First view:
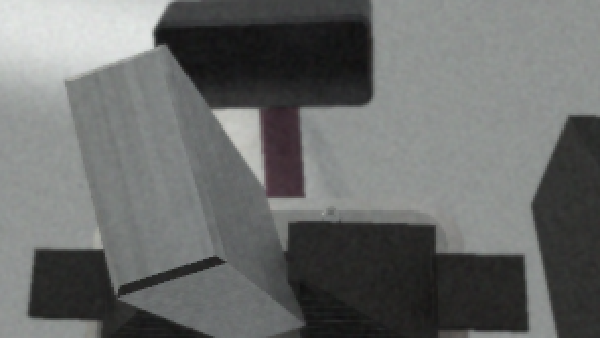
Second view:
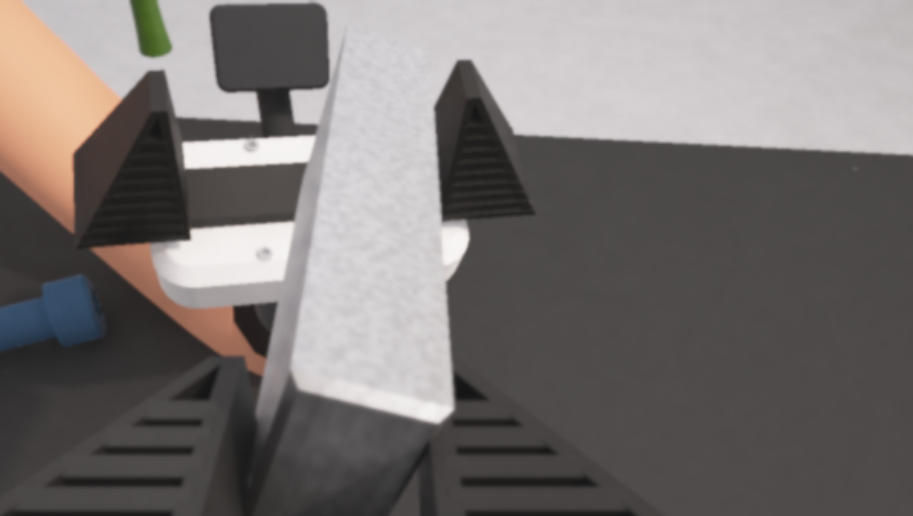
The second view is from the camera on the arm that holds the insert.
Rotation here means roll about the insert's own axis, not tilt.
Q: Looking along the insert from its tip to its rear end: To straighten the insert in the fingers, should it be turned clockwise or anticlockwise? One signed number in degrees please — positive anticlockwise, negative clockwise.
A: -18.0
